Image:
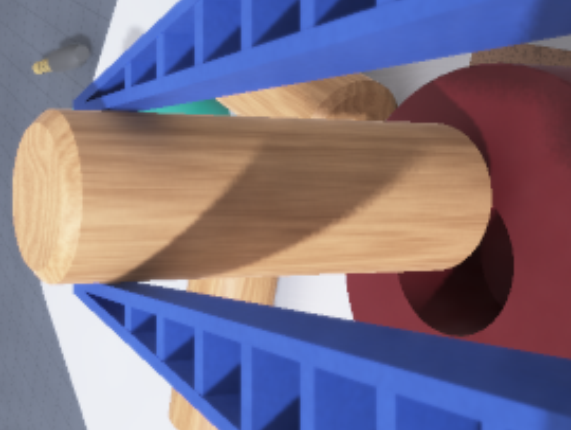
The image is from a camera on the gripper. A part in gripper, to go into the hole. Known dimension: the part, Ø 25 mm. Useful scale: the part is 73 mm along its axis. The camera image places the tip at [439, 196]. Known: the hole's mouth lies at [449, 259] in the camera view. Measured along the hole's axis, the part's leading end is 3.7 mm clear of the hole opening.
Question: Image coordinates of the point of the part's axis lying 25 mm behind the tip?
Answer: [318, 196]
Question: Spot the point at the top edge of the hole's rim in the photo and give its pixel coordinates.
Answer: [446, 183]
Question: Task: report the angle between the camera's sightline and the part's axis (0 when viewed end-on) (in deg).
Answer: 45
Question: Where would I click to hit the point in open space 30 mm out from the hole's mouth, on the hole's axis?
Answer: [303, 265]
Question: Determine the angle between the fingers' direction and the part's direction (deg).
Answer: 90
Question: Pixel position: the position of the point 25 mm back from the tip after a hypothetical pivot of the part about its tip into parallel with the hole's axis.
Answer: [316, 198]
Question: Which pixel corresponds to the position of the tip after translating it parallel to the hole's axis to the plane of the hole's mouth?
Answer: [456, 196]
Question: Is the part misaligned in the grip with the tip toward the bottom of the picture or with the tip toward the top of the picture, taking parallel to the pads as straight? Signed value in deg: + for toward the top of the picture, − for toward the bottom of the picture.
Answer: 0
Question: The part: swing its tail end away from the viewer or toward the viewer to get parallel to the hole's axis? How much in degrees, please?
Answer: 1° away
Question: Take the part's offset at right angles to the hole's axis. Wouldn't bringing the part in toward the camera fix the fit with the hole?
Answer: No
